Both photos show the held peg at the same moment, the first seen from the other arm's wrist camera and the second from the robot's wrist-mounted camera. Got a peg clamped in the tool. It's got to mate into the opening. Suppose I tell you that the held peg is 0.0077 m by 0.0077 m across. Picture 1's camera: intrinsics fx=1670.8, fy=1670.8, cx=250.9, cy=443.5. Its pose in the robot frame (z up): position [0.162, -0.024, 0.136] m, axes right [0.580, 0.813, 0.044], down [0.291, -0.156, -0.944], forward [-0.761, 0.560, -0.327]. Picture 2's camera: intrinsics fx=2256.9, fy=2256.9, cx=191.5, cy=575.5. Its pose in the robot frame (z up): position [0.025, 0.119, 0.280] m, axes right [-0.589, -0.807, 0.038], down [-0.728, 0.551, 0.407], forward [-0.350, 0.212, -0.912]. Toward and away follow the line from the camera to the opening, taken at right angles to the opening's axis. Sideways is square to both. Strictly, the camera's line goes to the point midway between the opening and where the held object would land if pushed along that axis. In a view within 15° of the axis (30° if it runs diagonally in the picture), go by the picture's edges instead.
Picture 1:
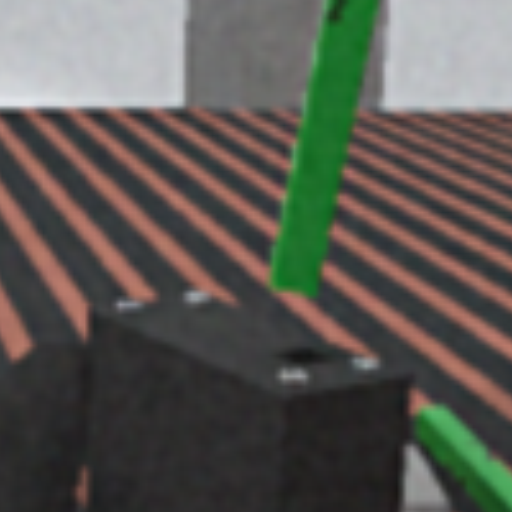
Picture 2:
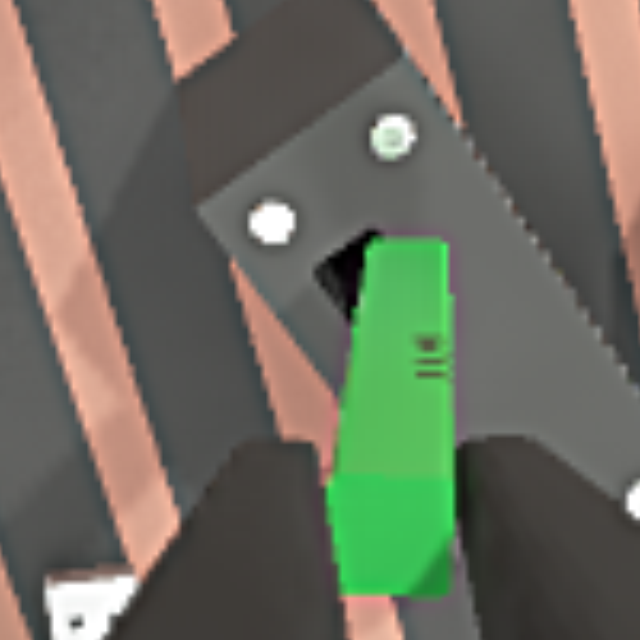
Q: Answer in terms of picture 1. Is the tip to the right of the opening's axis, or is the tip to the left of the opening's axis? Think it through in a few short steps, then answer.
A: Tip at (293, 285), opening at (304, 356)
Gap along the axis ≈ 12.6 mm
Pushed straight in, it lands at (289, 362)
Its miss has a component of 15.3 px left
Scale that way ≈ 6.21 px/mm
Offset = 15.3 / 6.21 = 2.5 mm
Answer: Left
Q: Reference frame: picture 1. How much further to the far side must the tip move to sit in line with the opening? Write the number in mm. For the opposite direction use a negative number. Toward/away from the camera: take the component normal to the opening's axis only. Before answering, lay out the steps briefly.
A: Picture 1: tip at (293, 285), opening at (304, 356)
Picture 2: tip at (406, 280), opening at (364, 278)
Let g be the gap along the axis, d the offset away from picture 1's camera, and s the offset to the right in picture 1
s ≈ -2.5 mm
In picture 1 it looks 11.1 mm out along the axis: 0.96 g + 0.28 d = 11.1
In picture 2 it looks 1.7 mm out along the axis: 0.31 g + 0.88 d - 0.38 s = 1.7
Solving: g = 12.6 mm, d = -3.6 mm
Answer: +3.6
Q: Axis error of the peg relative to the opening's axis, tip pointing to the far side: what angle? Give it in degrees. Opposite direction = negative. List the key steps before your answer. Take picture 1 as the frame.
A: If it were straight, the peg would be seen about 76° from end-on
It's seen about 71° from end-on
Its tail end leans 76 - 71 = 5° to the near side, so its tip points to the far side
Answer: +5
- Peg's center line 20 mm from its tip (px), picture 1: (318, 163)
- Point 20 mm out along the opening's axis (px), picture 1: (311, 235)
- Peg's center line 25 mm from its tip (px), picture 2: (402, 337)
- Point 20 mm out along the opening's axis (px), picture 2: (387, 340)
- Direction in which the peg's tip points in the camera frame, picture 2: [0.10, -0.31, 0.94]
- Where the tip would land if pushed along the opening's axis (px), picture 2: (390, 244)
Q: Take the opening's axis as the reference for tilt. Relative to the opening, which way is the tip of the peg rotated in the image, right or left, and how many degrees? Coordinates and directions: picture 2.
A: Right, 5 degrees
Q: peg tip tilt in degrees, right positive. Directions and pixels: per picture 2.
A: 5
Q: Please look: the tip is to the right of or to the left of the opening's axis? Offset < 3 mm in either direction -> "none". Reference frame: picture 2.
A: Right
